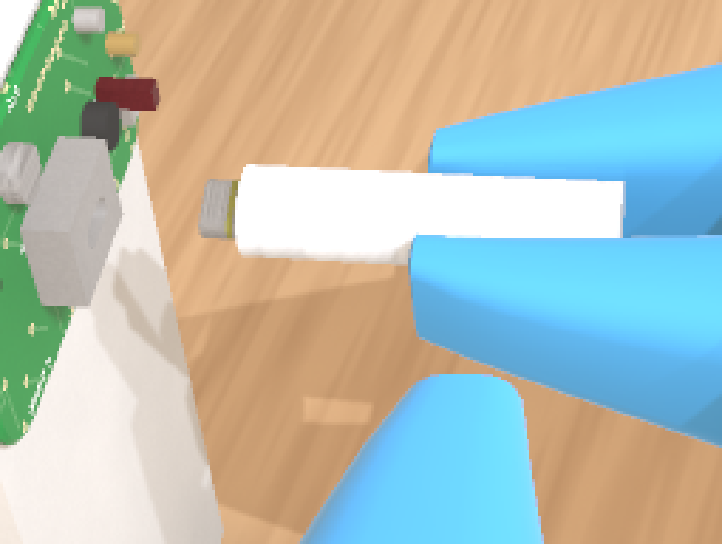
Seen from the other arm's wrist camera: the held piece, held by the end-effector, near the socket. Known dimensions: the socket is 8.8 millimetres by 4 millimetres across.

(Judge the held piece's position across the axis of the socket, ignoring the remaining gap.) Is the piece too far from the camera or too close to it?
Too far from the camera, by 2.7 mm.

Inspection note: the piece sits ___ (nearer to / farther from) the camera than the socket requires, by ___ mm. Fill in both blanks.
Farther from, 2.7 mm

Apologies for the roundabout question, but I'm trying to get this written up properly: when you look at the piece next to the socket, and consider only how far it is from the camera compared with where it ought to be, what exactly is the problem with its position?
It's too far from the camera

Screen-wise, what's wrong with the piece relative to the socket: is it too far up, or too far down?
It's too far up on the screen.

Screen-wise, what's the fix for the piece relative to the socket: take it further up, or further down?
Take it further down on the screen.

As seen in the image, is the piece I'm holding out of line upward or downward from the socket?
upward
